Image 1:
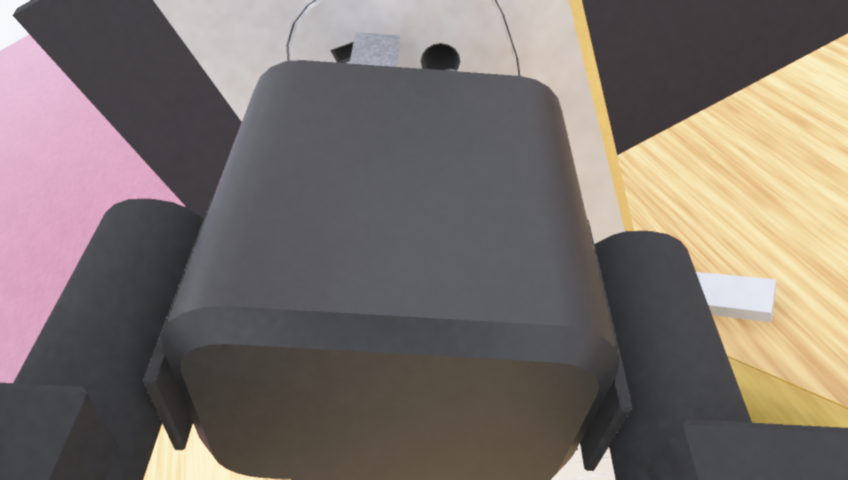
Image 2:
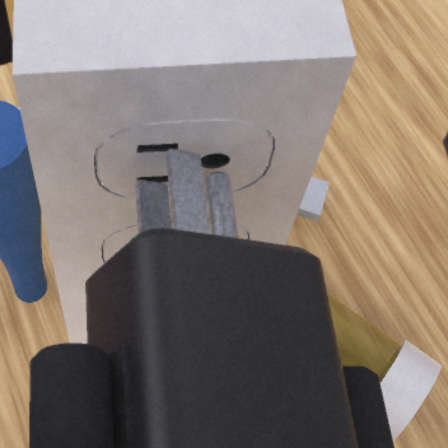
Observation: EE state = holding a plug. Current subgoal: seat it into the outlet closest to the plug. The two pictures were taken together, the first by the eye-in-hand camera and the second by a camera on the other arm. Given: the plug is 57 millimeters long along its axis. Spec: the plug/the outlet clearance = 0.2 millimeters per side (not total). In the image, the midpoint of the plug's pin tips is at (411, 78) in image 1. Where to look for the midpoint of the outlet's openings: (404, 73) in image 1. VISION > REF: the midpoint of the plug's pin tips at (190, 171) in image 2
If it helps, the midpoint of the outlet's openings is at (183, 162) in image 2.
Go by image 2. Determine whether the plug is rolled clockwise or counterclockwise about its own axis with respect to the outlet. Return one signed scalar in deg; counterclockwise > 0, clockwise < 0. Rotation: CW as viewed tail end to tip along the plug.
-25.9
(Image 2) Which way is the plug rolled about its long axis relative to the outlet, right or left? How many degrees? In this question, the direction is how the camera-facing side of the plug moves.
25.9 degrees right
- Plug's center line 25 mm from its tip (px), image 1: (404, 187)
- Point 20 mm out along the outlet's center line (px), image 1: (398, 154)
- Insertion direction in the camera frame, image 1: [0.02, -0.72, 0.70]
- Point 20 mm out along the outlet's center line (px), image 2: (194, 263)
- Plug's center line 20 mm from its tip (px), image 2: (202, 273)
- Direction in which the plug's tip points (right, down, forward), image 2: [-0.06, -0.82, 0.57]
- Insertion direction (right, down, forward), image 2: [-0.06, -0.82, 0.57]
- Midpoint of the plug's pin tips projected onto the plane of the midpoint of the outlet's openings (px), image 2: (189, 162)
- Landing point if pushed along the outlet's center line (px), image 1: (411, 71)
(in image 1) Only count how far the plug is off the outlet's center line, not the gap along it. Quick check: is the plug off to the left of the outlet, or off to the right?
It's off to the right.
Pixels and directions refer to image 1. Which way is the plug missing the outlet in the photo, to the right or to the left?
It's missing it to the right.
